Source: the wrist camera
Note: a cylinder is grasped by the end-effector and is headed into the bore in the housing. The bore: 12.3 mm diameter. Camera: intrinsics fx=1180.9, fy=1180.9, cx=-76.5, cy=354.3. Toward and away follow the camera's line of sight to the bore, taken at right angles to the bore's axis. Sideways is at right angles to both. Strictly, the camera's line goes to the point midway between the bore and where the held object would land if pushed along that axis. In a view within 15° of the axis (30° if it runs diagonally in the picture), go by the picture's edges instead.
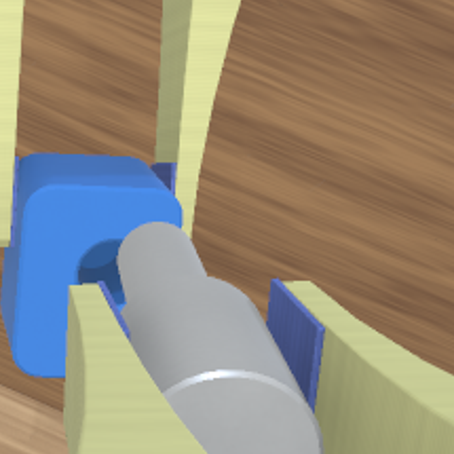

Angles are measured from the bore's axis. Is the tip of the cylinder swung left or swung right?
It's swung right.
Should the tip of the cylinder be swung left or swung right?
It should be swung left.
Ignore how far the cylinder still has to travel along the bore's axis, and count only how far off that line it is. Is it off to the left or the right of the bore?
right
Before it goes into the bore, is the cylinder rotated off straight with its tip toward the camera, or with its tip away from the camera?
It's rotated with its tip away from the camera.
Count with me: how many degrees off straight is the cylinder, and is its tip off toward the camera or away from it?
3.3 degrees, away from the camera.
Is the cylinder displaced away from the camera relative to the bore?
No
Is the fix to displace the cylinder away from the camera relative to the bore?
Yes
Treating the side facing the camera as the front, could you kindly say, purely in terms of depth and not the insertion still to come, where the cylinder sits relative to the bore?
In front of it
